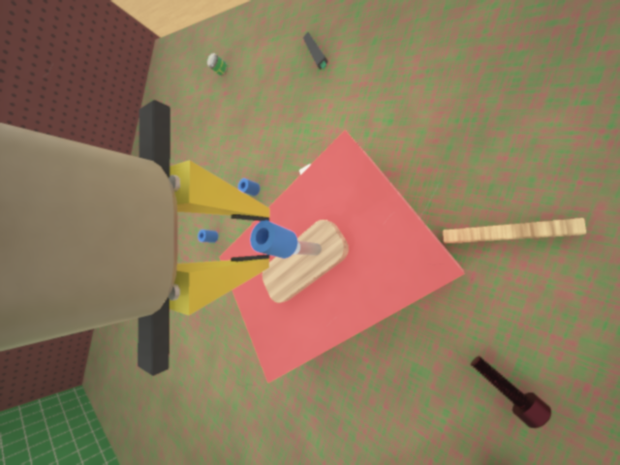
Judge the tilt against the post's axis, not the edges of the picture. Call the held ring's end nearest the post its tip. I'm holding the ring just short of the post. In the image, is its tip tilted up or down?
Down

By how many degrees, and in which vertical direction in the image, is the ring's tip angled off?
8° down

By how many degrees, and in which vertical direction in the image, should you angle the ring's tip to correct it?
8° up

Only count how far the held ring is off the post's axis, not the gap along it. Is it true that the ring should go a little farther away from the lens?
Yes

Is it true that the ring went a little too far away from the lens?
No

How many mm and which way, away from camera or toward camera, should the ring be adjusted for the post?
1.5 mm away from the camera.

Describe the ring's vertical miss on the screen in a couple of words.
Too far up

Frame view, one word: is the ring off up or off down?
up

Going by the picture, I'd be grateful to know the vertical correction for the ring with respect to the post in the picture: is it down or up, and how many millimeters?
Down, 1.5 mm
